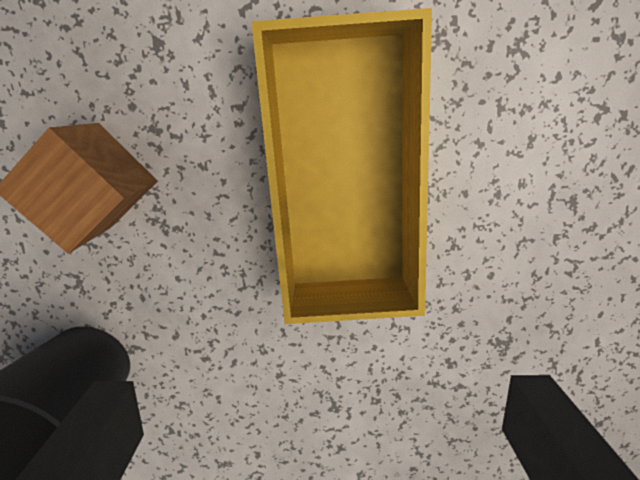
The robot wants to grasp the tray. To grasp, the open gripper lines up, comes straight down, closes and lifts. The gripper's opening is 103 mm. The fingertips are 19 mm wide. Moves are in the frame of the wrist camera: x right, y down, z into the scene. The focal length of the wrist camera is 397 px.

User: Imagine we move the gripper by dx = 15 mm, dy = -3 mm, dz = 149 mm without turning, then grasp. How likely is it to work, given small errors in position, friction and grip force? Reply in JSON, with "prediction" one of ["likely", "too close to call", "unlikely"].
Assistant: {"prediction": "too close to call"}

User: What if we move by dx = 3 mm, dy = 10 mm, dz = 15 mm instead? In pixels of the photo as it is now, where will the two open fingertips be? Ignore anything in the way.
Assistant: (169, 419) and (492, 414)

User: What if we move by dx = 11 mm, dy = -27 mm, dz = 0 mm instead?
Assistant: (177, 312) and (541, 306)

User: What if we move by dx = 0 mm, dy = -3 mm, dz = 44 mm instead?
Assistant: (190, 350) and (452, 347)

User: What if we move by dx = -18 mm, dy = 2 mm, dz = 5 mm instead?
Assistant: (88, 405) and (436, 400)
